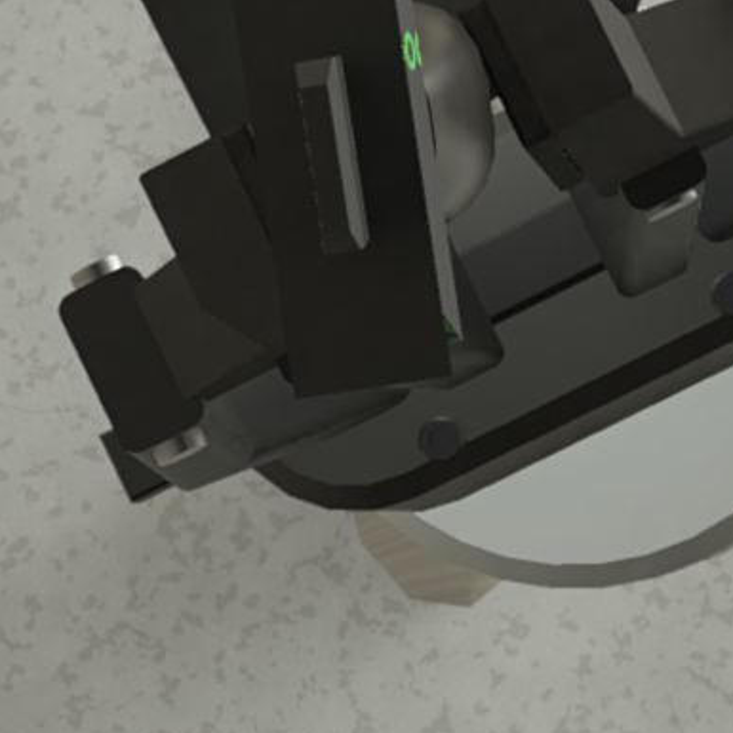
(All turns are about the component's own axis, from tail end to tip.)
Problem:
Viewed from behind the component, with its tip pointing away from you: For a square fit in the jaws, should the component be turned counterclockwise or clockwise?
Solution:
Clockwise
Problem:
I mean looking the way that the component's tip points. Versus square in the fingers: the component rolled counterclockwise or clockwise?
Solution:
Counterclockwise
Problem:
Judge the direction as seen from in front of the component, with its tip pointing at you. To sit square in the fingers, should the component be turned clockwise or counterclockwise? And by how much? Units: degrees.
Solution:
Counterclockwise, 18°
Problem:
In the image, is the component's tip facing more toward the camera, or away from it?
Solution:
Toward
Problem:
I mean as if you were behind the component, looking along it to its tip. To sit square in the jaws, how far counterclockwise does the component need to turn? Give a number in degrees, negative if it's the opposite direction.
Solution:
-18
